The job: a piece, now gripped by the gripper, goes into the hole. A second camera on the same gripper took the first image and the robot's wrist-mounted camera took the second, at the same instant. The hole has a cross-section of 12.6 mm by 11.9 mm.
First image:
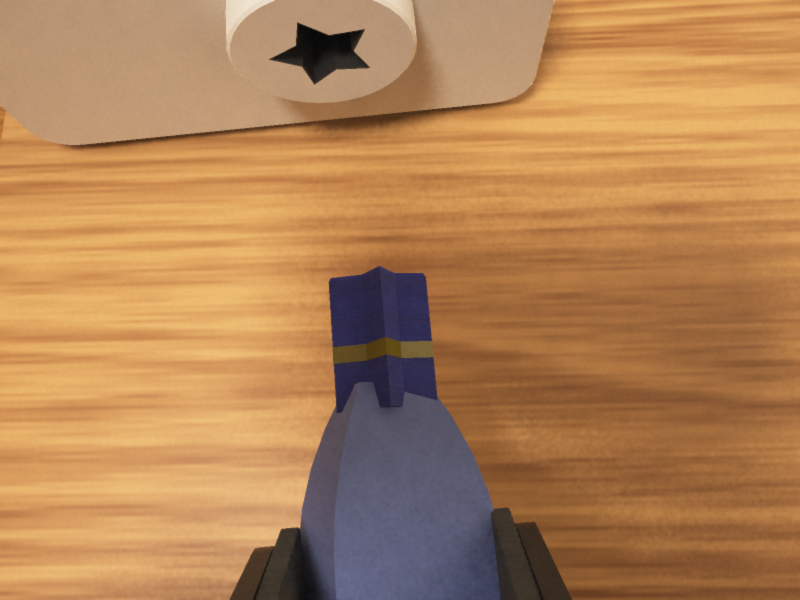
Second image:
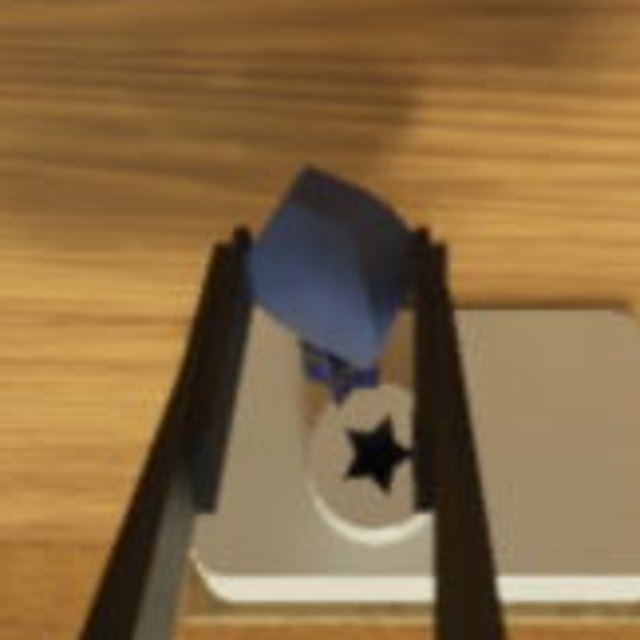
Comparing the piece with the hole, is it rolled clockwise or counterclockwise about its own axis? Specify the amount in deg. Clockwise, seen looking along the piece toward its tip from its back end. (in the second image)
25° clockwise
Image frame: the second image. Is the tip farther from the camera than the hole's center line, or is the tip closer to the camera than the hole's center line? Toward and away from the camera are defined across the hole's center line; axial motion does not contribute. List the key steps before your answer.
The second image: tip at (344, 371), hole at (376, 454)
The first image: tip at (376, 279), hole at (323, 53)
Let g be the gap along the axis, d the offset away from the second image's camera, and s the offset to the right in the second image
s ≈ -3.6 mm
In the second image it looks 11.8 mm out along the axis: 0.28 g + 0.96 d + 0.03 s = 11.8
In the first image it looks 25.9 mm out along the axis: 0.82 g + 0.55 d + 0.14 s = 25.9
Solving: g = 29.7 mm, d = 3.7 mm
Answer: farther
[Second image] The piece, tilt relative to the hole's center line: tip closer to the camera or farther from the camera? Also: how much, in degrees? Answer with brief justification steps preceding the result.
If it were straight, the piece would be seen about 20° from end-on
It's seen about 22° from end-on
Its back end leans 22 - 20 = 2° farther from the camera, so its tip points closer to the camera
Answer: 2° closer
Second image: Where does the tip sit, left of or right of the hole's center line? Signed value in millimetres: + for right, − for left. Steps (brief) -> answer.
Tip at (344, 371), hole at (376, 454)
Gap along the axis ≈ 29.6 mm
Pushed straight in, it lands at (353, 435)
Its miss has a component of 21.2 px left
Scale that way ≈ 5.93 px/mm
Offset = 21.2 / 5.93 = 3.6 mm
Answer: -3.6
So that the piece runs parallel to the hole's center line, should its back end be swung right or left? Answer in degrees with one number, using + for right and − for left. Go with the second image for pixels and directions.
-1
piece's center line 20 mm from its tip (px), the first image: (389, 448)
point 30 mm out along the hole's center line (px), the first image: (339, 278)
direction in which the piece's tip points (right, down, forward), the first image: [-0.08, -0.97, 0.24]
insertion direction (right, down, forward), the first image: [-0.09, -0.96, 0.27]
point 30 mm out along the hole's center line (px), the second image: (370, 391)
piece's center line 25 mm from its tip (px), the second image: (336, 297)
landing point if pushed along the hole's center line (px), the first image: (357, 64)
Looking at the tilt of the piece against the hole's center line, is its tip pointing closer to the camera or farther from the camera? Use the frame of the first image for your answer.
closer
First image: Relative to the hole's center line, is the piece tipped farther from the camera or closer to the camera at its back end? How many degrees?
2° farther
